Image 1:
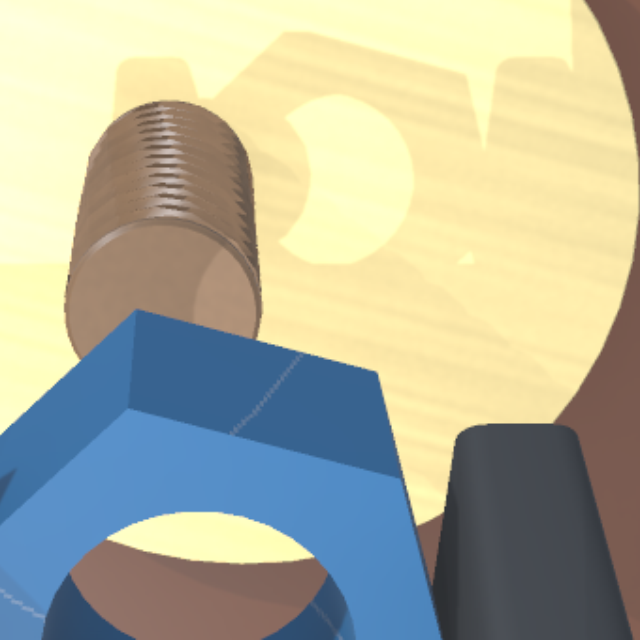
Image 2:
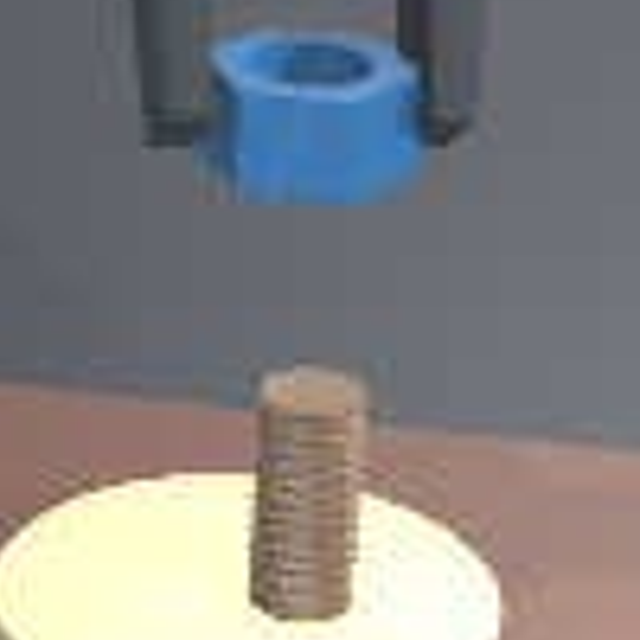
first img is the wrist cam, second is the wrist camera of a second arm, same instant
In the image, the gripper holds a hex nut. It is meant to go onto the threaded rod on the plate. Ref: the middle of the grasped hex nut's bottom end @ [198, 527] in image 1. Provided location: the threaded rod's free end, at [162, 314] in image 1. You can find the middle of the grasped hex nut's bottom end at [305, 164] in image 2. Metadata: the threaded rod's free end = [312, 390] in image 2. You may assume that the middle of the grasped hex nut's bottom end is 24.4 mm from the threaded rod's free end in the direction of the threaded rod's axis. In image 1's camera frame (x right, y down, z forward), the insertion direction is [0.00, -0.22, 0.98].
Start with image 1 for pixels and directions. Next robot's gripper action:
Shift the hex nut 2.1 mm left. Then guide it straight on.
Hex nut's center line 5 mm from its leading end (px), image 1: [198, 586]
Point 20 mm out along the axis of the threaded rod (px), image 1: [154, 479]
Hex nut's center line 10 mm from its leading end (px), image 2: [310, 65]
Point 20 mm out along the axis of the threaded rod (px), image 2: [323, 207]
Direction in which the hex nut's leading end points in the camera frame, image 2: [-0.06, 0.81, 0.59]
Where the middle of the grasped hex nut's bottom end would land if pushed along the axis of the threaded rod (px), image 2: [292, 390]
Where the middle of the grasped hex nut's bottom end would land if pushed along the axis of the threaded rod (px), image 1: [199, 315]
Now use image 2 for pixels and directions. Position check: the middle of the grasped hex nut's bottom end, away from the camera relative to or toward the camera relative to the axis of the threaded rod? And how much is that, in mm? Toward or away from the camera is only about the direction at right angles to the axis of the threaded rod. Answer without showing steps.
Toward, 0.3 mm
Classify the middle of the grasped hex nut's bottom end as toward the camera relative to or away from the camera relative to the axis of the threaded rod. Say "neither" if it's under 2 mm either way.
neither
